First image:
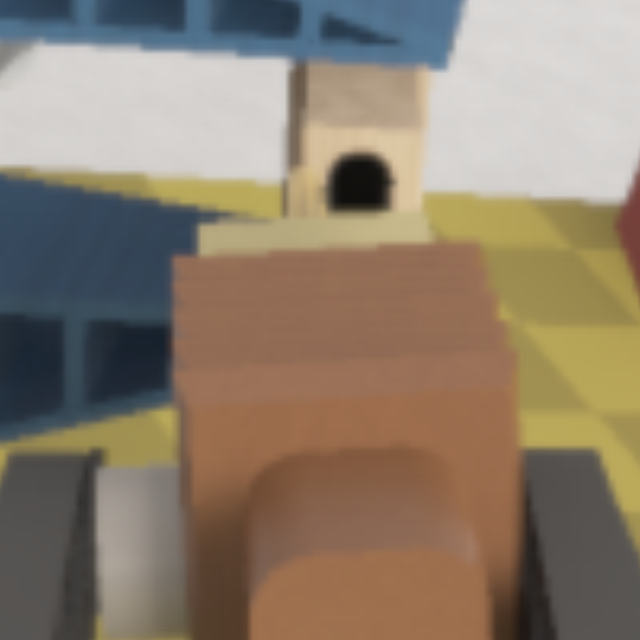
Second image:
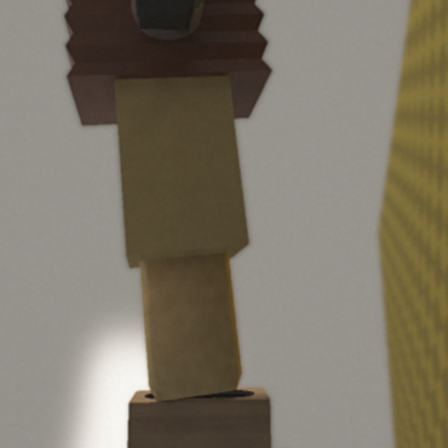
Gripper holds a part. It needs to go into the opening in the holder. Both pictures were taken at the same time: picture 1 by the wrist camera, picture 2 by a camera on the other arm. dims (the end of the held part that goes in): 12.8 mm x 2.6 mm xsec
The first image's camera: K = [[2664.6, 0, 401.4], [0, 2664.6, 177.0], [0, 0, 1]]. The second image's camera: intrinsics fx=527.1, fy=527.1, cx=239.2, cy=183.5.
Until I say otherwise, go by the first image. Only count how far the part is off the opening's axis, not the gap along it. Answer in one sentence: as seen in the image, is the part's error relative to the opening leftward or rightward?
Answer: Its error is leftward.
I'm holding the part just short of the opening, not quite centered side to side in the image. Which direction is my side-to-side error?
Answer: Leftward.
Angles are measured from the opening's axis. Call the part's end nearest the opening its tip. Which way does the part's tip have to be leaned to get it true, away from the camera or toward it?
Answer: Toward
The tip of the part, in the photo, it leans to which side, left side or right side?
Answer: left
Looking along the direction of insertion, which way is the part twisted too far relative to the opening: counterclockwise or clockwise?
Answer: counterclockwise
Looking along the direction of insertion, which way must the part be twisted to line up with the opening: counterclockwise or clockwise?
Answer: clockwise
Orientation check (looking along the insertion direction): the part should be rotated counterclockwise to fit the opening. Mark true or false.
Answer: False
